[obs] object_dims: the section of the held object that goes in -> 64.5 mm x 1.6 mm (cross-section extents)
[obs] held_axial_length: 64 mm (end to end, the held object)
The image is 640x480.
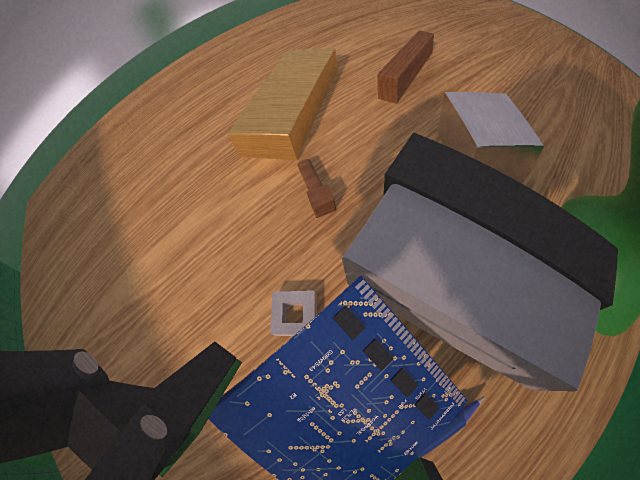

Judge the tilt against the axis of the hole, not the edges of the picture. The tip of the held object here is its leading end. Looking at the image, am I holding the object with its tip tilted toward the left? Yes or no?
No
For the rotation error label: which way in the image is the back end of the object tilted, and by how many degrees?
Left, 10.6°
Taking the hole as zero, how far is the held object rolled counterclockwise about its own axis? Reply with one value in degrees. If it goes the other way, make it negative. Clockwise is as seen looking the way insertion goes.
-23.3
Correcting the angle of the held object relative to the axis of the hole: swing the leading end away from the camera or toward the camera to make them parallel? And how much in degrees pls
toward, 7.7 deg
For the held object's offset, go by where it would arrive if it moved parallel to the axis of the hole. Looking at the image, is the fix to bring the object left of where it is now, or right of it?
The fix is to bring it right.
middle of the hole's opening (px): [439, 326]
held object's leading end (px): [421, 346]
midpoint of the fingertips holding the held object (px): [317, 441]
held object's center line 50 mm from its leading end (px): [310, 452]
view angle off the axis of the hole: 75.9 deg
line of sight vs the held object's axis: 73.8 deg
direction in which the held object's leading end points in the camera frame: [0.73, -0.62, 0.29]
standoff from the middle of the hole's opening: 9 mm
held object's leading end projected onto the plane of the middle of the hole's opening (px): [433, 324]
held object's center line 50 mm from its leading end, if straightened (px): [335, 467]
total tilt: 13.1 deg
